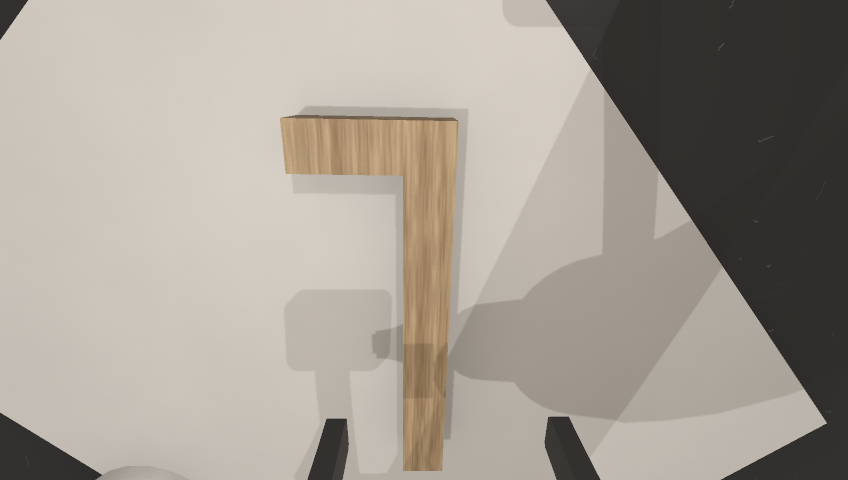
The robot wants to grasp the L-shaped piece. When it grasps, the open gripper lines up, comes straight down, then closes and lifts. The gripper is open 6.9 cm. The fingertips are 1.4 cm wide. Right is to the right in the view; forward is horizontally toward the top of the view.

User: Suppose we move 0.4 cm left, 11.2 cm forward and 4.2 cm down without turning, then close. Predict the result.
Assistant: The fingers miss it, and close on air.

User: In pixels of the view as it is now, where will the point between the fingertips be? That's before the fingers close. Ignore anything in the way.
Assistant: (433, 86)

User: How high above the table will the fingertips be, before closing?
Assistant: 0.8 cm

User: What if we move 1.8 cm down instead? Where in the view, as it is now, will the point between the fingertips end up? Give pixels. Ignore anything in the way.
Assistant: (444, 392)

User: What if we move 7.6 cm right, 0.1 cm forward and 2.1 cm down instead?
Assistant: (634, 385)
